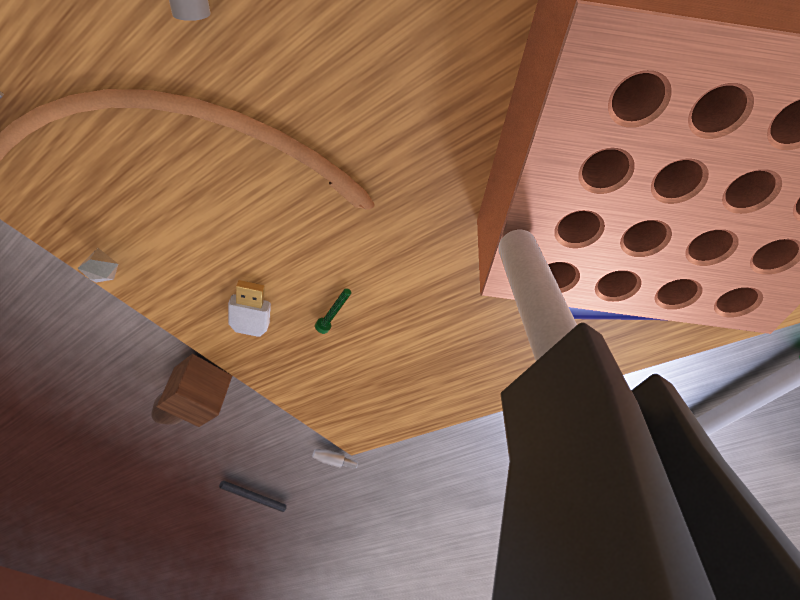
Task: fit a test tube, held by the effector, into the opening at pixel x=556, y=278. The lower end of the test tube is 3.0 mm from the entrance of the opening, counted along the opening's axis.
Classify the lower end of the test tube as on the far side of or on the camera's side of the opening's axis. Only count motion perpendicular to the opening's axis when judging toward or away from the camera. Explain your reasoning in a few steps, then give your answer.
Tip at (516, 245), opening at (556, 278)
Gap along the axis ≈ 3.0 mm
Pushed straight in, it lands at (516, 238)
Its miss has a component of 45.5 px towards the camera
Scale that way ≈ 2.33 px/mm
Offset = 45.5 / 2.33 = 19.5 mm
So: camera's side
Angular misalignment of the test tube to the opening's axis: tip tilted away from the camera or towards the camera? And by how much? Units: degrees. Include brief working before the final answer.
Tip at (516, 245)
30 mm back along its center line: (538, 299)
If it were straight, that would be at (525, 319)
The difference has a component of 15.4 px towards the camera
At about 2.6 px/mm, that's 15.4 / 2.6 = 5.9 mm
Its tail end leans asin(5.9 / 30) = 11° that way, so its tip points away from the camera
So: away, 11°
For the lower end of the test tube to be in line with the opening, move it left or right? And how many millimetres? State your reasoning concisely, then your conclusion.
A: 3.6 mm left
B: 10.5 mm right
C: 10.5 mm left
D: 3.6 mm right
Tip at (516, 245), opening at (556, 278)
Gap along the axis ≈ 3.0 mm
Pushed straight in, it lands at (516, 238)
Its miss has a component of 34.3 px left
Scale that way ≈ 3.26 px/mm
Offset = 34.3 / 3.26 = 10.5 mm
So: B
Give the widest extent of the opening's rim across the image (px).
39 px
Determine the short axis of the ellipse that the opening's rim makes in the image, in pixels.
26 px
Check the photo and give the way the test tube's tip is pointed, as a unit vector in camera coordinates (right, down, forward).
[0.00, -0.54, 0.84]
